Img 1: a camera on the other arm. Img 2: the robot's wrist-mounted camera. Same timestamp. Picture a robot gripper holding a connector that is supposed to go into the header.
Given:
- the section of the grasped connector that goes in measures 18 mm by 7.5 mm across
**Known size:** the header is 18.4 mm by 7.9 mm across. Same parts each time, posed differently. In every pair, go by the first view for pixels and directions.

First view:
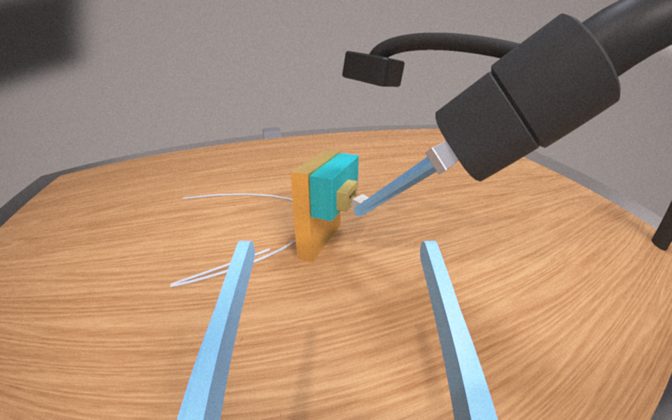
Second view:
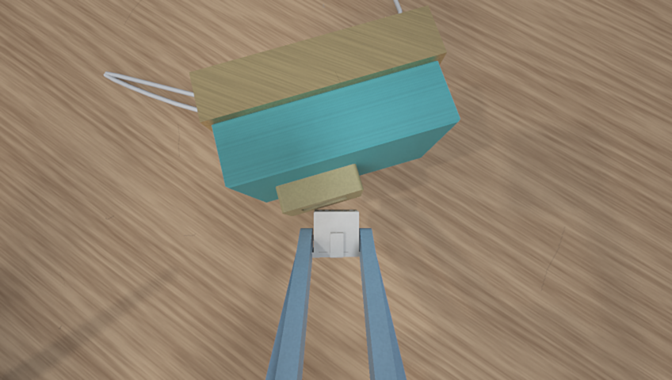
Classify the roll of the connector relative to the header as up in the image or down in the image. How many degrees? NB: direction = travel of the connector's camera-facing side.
4 degrees up
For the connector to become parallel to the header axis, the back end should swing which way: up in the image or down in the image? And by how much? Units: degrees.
18 degrees up
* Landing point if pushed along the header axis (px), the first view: (353, 199)
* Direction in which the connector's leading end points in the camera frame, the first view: [-0.77, -0.45, 0.45]

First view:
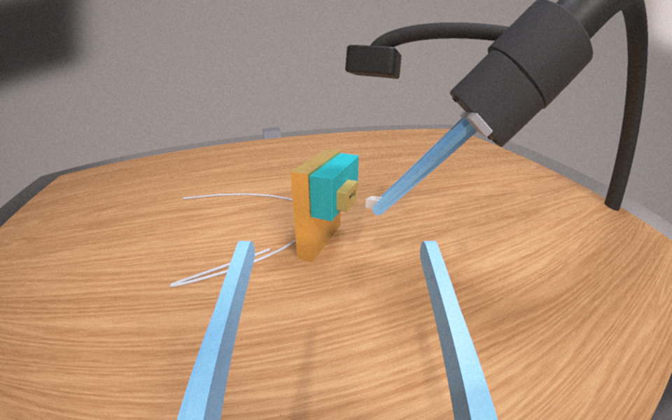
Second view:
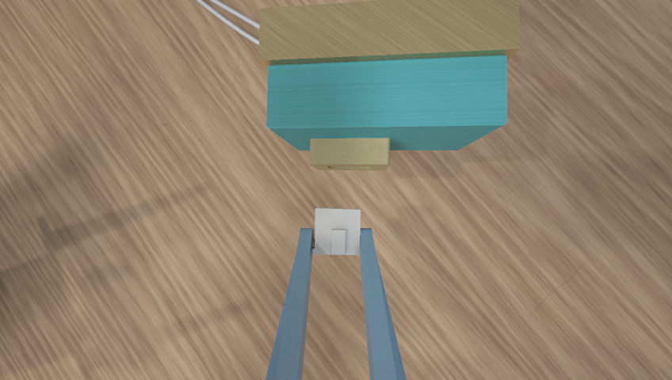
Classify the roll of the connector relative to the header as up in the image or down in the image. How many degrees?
14 degrees up
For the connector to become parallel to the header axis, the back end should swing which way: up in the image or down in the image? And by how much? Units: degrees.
3 degrees down
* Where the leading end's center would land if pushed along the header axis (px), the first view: (350, 198)
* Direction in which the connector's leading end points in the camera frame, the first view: [-0.92, -0.11, 0.37]

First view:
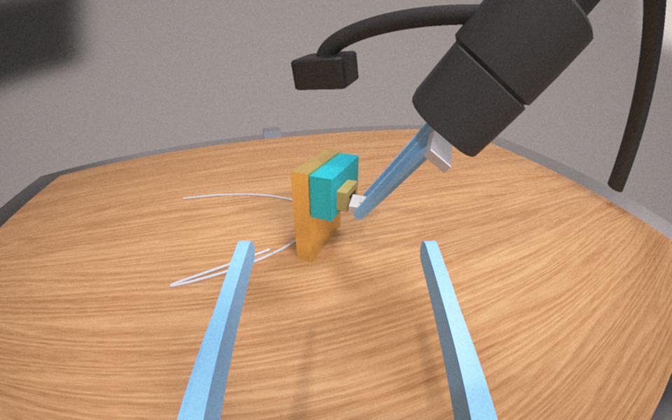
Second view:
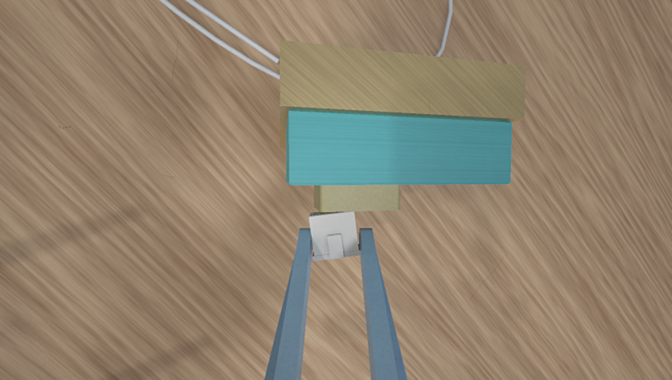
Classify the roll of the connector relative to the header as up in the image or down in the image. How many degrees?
12 degrees down
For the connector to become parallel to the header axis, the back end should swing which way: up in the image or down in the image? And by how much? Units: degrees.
1 degree down
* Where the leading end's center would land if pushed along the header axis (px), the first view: (349, 202)
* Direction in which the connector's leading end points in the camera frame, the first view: [-0.97, -0.16, 0.19]

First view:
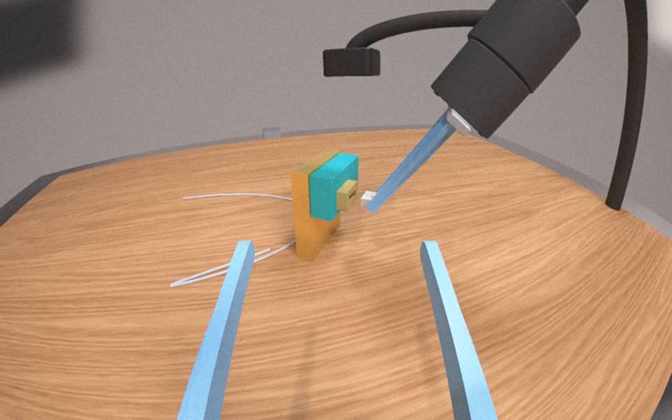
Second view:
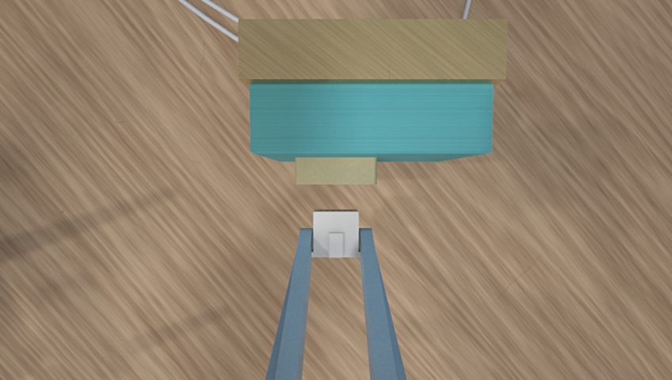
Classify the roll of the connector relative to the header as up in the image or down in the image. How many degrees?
0 degrees
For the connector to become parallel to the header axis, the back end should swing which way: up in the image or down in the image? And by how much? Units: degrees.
0 degrees
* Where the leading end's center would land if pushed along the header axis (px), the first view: (352, 196)
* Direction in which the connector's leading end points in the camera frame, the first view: [-0.93, -0.17, 0.33]

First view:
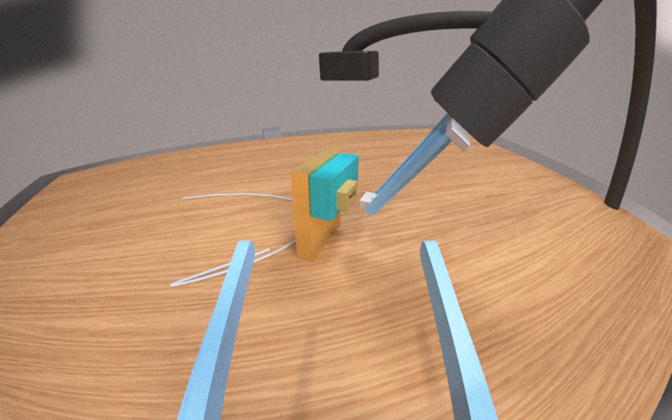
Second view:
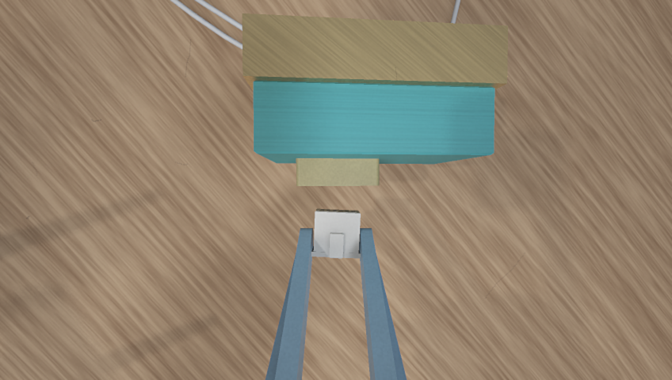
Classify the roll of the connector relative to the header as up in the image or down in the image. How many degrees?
4 degrees down
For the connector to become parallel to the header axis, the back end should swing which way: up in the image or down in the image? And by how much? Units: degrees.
3 degrees up
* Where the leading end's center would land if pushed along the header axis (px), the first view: (352, 197)
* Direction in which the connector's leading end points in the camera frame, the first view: [-0.91, -0.23, 0.35]

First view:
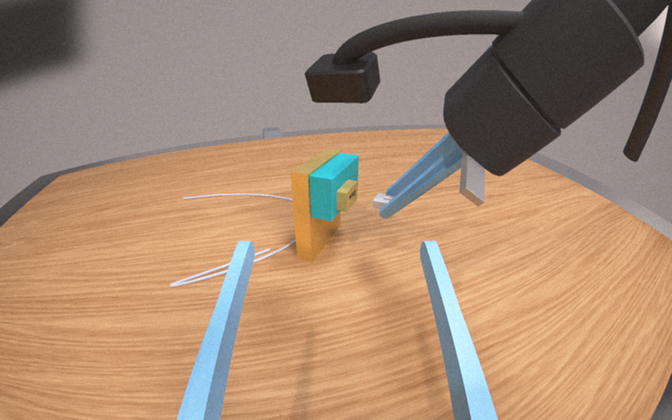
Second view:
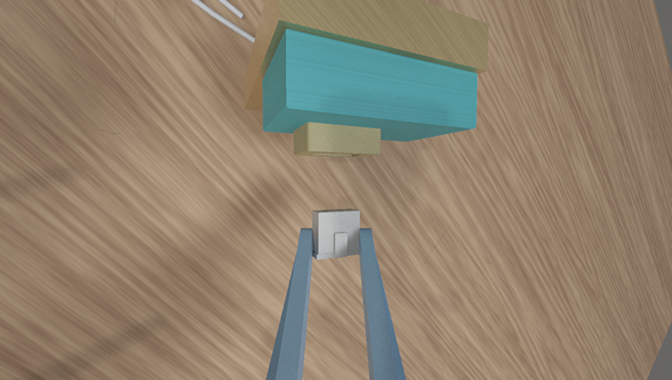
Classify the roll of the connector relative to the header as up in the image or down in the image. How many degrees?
0 degrees
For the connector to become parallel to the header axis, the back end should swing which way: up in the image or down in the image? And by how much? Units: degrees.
0 degrees
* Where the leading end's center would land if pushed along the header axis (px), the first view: (352, 196)
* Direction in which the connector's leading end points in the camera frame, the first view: [-0.93, -0.18, 0.33]
